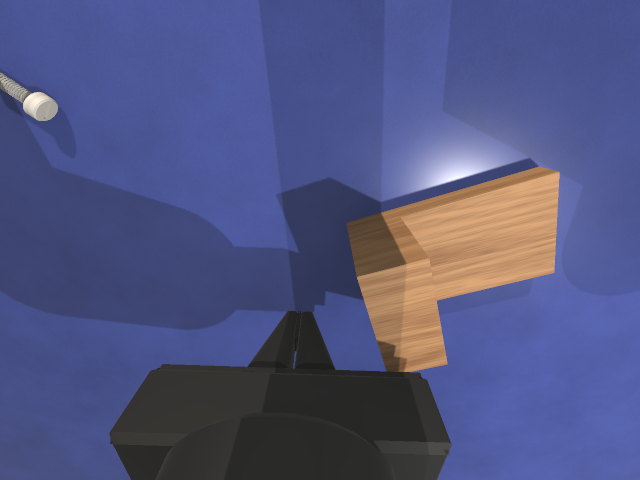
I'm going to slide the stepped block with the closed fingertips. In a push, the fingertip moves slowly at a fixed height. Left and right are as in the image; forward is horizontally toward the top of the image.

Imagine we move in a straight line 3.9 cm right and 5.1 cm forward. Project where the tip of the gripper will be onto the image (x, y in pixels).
(375, 237)

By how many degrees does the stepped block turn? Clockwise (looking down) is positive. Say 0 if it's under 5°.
25

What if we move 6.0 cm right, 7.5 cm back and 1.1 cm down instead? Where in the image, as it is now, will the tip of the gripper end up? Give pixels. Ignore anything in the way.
(387, 387)
